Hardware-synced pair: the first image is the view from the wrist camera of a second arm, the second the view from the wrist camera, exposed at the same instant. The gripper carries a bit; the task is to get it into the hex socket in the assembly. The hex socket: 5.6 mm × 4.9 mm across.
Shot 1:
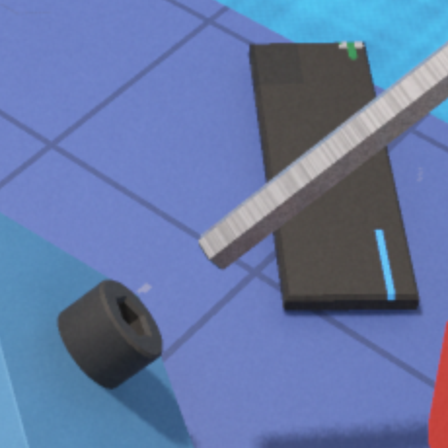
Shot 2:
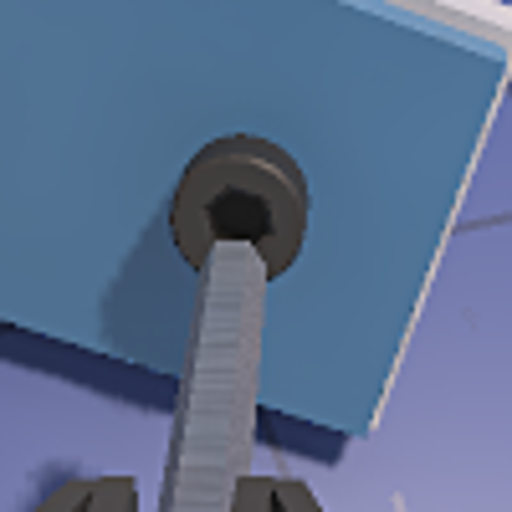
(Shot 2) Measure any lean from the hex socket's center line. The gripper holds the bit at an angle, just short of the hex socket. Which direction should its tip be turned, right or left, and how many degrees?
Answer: Right, 2 degrees
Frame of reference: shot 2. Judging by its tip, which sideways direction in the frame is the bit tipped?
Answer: Left
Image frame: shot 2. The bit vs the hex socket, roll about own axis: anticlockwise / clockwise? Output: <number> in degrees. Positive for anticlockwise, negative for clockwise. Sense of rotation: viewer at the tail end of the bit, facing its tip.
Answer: 20
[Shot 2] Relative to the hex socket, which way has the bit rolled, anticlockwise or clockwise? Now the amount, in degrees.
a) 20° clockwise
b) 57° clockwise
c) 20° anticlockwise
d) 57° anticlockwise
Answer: c
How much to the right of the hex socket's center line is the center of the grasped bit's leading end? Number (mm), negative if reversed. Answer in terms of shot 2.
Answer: 0.6
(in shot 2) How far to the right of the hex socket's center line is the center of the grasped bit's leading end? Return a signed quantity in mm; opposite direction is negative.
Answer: 0.6
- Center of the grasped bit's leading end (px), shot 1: [210, 254]
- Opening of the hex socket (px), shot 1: [133, 316]
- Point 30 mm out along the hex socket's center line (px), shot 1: [334, 170]
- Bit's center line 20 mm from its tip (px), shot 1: [346, 148]
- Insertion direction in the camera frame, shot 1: [-0.72, 0.55, 0.43]
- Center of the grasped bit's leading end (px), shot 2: [233, 267]
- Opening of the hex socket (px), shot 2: [237, 223]
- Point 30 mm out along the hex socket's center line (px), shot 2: [205, 349]
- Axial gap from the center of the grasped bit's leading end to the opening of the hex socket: 12.5 mm
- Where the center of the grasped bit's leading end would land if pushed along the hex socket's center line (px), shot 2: [245, 220]
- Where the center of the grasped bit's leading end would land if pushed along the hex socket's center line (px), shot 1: [130, 312]
